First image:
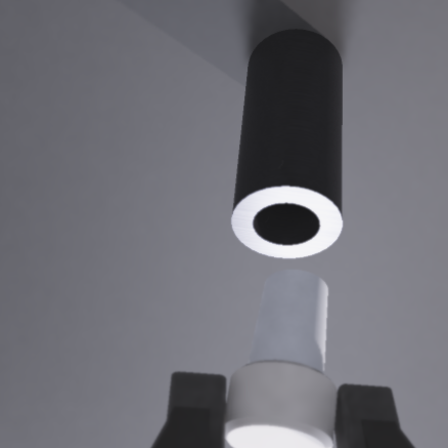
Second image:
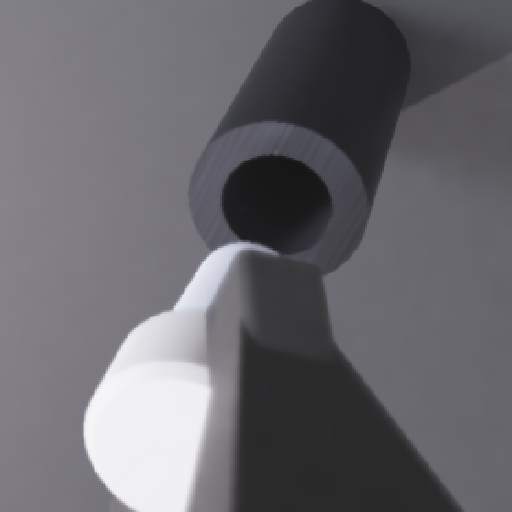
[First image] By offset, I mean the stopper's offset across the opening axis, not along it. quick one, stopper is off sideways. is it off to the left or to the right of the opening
to the right
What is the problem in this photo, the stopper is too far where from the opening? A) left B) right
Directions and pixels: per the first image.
B
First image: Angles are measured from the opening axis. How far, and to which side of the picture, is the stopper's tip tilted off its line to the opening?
4.0° to the right
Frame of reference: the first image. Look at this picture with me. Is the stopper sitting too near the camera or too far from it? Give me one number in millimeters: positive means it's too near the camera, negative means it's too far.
+1 mm
